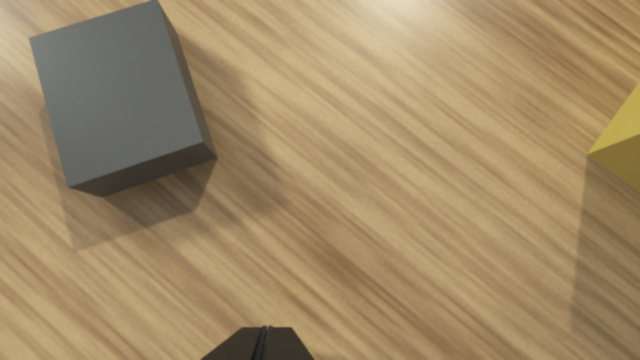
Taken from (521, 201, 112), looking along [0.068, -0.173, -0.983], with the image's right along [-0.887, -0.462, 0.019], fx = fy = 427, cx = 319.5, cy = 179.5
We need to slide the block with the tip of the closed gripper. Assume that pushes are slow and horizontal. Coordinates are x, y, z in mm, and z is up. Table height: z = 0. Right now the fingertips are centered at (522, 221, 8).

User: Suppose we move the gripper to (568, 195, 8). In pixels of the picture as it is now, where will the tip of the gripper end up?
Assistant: (157, 150)

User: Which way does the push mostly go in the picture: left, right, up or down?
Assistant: up

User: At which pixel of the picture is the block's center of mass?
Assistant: (128, 101)

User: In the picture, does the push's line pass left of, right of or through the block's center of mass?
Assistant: Through it

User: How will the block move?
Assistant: It slides along with almost no turn.

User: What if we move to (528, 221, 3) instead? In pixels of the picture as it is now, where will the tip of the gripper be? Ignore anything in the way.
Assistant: (248, 325)

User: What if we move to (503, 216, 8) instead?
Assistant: (351, 357)

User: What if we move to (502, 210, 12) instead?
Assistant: (367, 339)
